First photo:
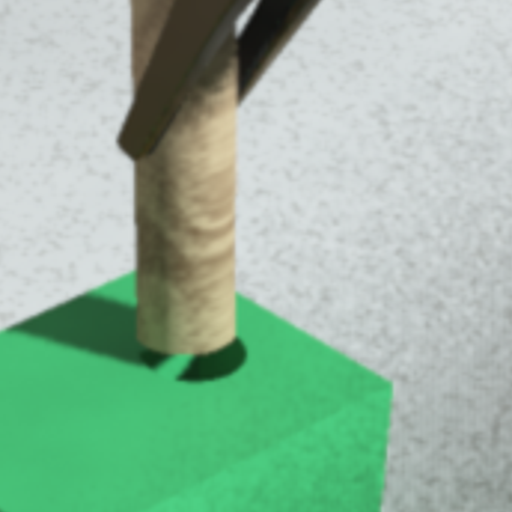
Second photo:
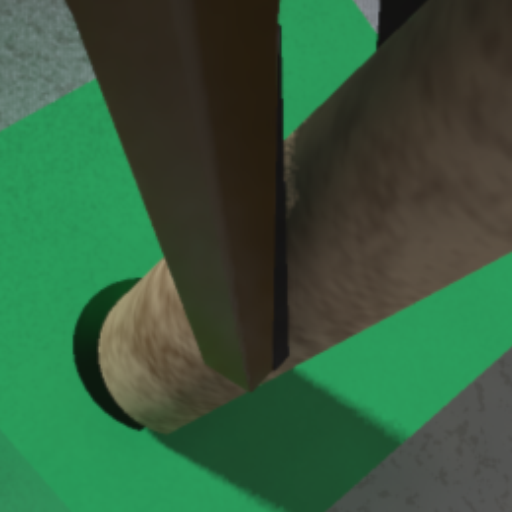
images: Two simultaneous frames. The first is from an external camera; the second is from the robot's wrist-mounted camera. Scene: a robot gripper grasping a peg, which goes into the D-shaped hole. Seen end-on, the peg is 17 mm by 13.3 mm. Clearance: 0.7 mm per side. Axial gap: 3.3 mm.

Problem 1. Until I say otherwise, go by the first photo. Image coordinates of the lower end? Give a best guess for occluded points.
x=185, y=331

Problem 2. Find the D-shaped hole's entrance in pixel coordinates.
x=192, y=352

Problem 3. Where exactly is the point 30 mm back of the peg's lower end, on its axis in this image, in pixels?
x=183, y=165

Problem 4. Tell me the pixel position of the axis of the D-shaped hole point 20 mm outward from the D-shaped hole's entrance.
x=197, y=248

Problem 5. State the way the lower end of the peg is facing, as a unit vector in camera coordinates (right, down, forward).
[0.02, 0.82, 0.58]

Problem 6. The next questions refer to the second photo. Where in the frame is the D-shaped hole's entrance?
x=155, y=356

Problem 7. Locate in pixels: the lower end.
x=175, y=360

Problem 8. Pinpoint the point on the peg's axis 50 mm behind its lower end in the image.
x=399, y=203

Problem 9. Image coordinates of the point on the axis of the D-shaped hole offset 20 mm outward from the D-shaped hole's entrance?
x=210, y=290

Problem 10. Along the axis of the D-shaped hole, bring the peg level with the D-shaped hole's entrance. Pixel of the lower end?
x=167, y=369

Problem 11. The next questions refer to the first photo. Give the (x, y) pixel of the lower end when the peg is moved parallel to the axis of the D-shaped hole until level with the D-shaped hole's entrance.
x=184, y=347

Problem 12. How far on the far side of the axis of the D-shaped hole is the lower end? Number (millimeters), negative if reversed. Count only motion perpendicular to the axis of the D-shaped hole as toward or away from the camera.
1.3

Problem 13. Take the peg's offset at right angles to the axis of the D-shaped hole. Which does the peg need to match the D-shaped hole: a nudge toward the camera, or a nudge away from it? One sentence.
It needs a nudge toward the camera.

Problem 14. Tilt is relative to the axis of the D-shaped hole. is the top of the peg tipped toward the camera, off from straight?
no

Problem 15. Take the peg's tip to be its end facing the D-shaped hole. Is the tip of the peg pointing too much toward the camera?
Yes

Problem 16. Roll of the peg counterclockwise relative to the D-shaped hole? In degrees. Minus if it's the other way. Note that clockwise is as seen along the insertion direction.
9

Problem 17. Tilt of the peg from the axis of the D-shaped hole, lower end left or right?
right

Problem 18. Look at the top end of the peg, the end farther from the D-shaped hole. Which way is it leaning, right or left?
Left

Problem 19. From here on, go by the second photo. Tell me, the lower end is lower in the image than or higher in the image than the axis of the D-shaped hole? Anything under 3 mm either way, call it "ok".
ok

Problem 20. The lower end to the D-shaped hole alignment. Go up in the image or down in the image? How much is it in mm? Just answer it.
up, 1.3 mm

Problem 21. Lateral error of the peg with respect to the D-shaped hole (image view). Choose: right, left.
Right

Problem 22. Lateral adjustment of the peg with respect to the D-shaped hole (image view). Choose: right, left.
Left
